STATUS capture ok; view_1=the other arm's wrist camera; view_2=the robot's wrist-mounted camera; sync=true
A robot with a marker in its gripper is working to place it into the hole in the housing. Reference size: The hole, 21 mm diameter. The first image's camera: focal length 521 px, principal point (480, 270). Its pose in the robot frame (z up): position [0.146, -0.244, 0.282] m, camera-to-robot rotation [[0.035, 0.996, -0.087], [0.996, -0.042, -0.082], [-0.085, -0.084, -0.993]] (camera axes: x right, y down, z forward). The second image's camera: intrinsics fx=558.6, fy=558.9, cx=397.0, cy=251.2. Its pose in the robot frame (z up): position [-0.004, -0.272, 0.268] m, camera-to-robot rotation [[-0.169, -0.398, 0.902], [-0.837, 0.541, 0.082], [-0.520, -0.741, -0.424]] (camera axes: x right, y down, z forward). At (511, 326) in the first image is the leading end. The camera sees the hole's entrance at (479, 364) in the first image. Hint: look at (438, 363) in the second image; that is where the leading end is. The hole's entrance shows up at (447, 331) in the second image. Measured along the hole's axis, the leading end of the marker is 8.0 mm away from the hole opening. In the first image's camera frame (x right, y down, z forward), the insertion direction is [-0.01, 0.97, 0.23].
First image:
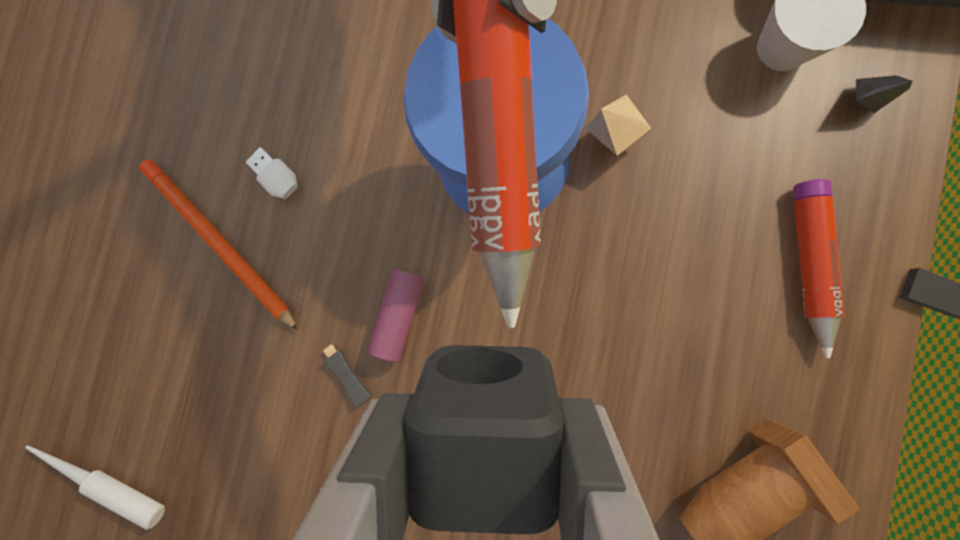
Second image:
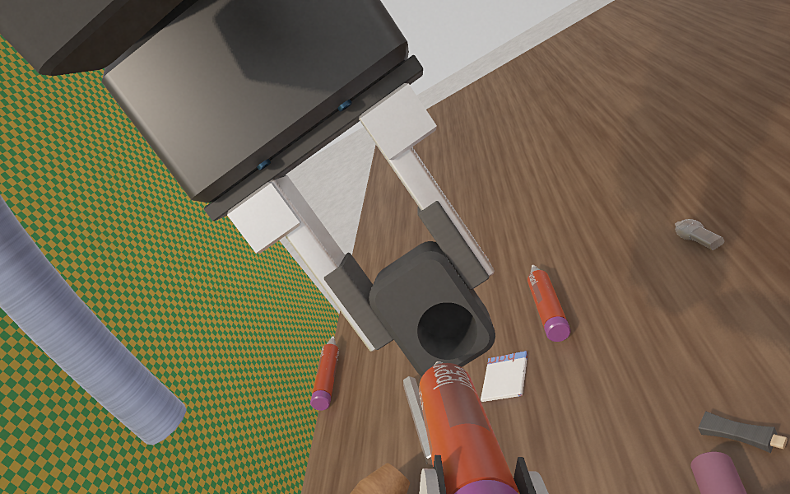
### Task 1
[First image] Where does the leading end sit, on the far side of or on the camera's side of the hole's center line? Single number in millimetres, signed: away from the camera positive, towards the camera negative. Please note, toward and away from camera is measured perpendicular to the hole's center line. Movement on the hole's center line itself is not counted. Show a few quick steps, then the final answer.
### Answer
The first image: leading end at (511, 326), hole at (479, 364)
The second image: leading end at (438, 363), hole at (447, 331)
Let g be the gap along the axis, d the offset away from the first image's camera, and s the offset to the right in the first image
s ≈ 7.7 mm
In the first image it looks 9.3 mm out along the axis: 0.92 g + 0.4 d - 0.01 s = 9.3
In the second image it looks 10.5 mm out along the axis: 0.32 g + 0.83 d + 0.46 s = 10.5
Solving: g = 7.9 mm, d = 5.4 mm
Answer: 5.4

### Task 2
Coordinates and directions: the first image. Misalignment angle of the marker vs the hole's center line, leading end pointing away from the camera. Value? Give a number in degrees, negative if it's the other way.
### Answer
-3

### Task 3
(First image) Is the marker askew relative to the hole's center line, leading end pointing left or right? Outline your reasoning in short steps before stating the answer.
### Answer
Leading end at (511, 326)
50 mm back along its center line: (497, 118)
If it were straight, that would be at (515, 116)
The difference has a component of 17.8 px left
At about 4.39 px/mm, that's 17.8 / 4.39 = 4.1 mm
Its rear end leans asin(4.1 / 50) = 5° that way, so its leading end points right
Answer: right
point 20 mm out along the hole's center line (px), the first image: (480, 284)
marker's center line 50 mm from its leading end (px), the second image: (461, 439)
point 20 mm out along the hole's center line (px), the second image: (449, 351)
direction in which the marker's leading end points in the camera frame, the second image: [-0.04, -0.18, 0.98]
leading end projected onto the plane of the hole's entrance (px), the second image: (437, 355)
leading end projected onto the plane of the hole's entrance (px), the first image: (510, 356)
